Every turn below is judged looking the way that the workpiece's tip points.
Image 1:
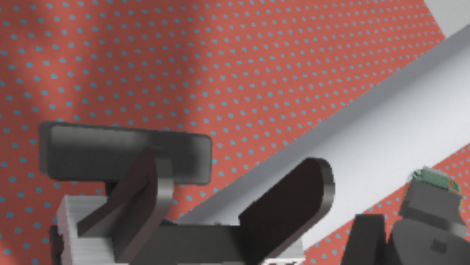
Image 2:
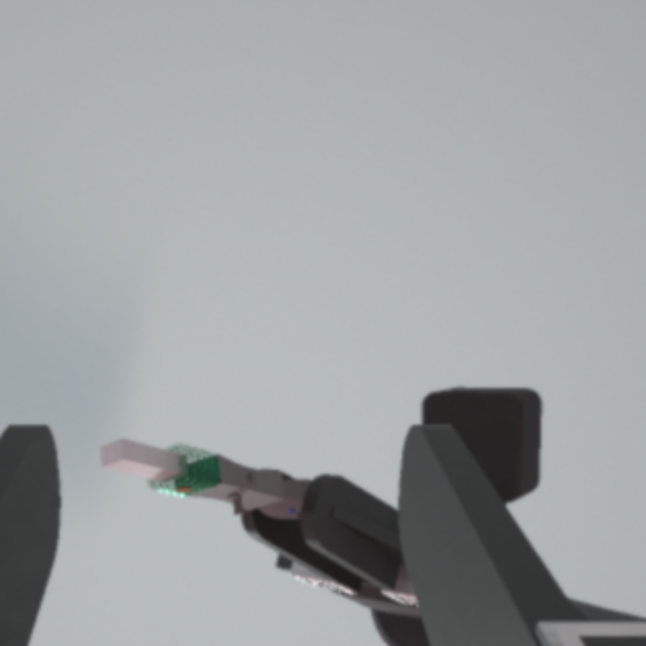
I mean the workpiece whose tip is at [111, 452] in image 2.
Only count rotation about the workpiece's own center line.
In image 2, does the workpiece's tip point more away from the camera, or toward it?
Toward

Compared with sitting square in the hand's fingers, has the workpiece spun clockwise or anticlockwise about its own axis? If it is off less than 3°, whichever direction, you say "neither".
Clockwise
